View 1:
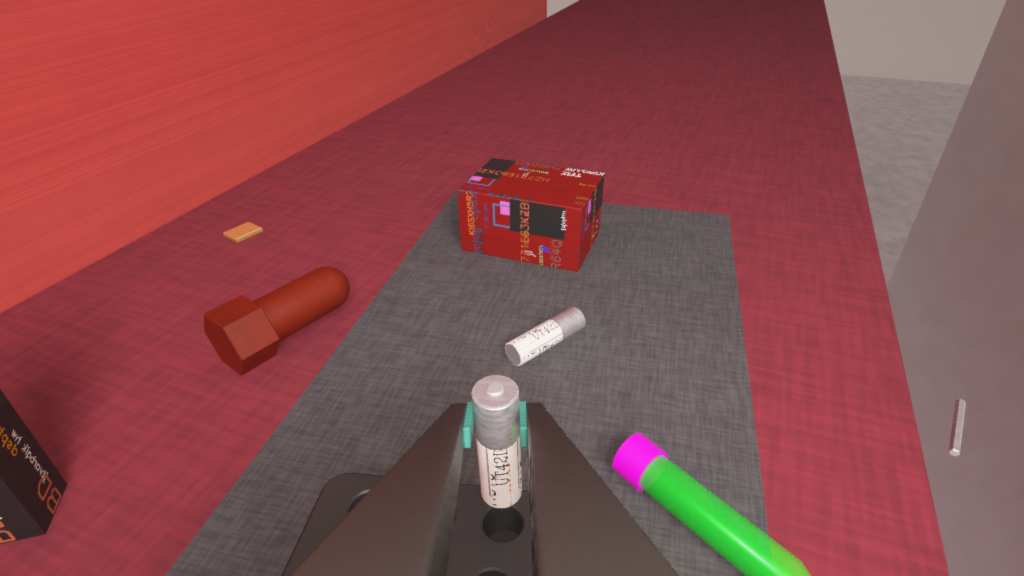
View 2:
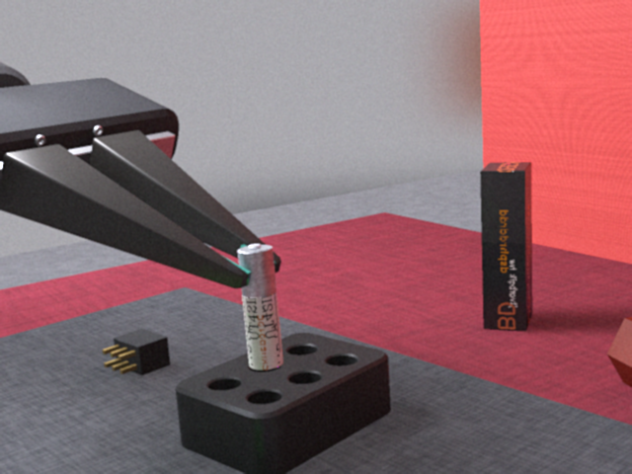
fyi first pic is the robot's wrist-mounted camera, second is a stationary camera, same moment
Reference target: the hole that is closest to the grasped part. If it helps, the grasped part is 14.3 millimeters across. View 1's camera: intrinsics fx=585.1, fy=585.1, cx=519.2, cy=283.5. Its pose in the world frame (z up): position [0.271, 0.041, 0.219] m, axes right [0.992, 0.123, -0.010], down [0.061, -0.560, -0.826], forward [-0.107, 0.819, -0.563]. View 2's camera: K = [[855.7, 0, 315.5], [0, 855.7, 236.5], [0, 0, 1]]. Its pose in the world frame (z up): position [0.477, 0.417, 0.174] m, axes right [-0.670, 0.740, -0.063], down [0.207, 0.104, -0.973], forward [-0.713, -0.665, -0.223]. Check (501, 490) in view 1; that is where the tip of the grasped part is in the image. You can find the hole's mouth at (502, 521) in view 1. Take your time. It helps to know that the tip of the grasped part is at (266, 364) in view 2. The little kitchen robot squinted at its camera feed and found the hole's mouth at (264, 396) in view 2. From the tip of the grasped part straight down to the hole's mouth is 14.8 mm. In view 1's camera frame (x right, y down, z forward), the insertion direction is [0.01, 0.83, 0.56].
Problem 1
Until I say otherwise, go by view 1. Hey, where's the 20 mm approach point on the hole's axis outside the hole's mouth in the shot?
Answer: (501, 487)
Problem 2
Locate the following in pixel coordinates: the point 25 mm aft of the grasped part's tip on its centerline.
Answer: (498, 444)
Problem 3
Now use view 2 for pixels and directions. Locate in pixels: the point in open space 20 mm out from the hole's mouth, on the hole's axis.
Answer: (260, 352)
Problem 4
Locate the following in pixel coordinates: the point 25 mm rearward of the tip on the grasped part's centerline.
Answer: (260, 307)
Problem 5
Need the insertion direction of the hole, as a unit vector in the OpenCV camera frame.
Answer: [0.06, 0.97, 0.22]
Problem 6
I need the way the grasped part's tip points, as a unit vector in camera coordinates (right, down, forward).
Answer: [0.08, 0.98, 0.20]
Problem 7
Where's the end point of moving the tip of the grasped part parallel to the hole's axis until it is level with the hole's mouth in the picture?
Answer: (269, 397)
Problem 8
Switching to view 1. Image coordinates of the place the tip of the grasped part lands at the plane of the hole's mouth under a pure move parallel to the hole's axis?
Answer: (502, 515)
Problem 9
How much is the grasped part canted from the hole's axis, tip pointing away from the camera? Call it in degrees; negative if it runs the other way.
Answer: +1.7
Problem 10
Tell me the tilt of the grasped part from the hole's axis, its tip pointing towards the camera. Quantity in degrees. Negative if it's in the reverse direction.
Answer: -1.7
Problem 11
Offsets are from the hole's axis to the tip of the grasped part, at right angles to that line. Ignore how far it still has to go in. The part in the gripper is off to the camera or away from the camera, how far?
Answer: Away from the camera, 2 mm.
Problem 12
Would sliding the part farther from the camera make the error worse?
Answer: Yes
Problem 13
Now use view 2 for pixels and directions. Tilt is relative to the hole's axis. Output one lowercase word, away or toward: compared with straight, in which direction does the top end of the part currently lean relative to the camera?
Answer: away
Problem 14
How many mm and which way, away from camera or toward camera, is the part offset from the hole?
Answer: 1 mm toward the camera.
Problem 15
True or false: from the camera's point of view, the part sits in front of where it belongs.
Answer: True
